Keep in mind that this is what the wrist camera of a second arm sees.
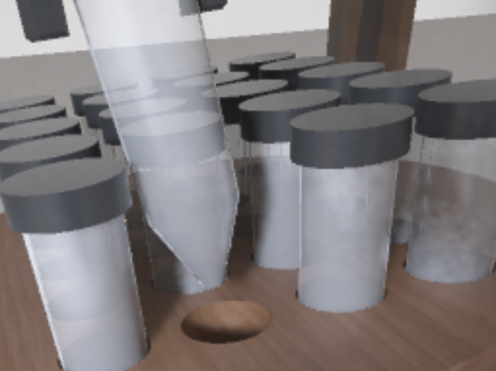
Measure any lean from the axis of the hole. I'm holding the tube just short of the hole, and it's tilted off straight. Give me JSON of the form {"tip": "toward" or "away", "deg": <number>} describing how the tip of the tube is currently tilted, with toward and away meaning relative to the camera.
{"tip": "away", "deg": 5.4}
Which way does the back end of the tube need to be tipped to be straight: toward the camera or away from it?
The back end needs to be tipped away from the camera.
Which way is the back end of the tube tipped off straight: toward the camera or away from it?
The back end is tipped toward the camera.
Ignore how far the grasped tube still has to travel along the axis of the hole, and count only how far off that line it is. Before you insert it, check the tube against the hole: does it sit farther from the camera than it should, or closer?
Farther
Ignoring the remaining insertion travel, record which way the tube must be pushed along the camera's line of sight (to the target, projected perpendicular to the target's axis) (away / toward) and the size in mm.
Toward, 6.5 mm
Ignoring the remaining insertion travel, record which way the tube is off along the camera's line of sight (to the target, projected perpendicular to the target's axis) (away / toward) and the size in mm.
Away, 6.5 mm
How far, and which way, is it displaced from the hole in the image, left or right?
3.0 mm left
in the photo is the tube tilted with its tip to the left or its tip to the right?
right
